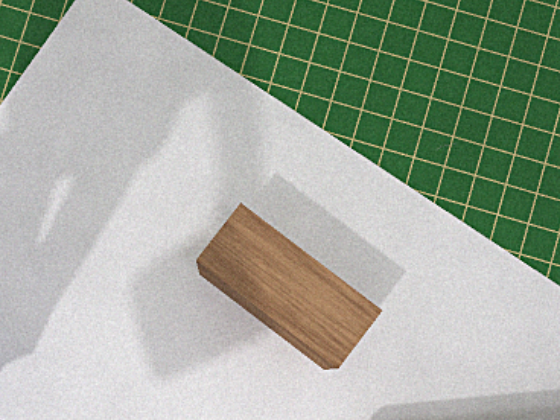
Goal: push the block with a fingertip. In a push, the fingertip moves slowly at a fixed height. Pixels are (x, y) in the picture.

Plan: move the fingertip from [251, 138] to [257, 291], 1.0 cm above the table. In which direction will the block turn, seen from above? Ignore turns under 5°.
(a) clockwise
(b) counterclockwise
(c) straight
b
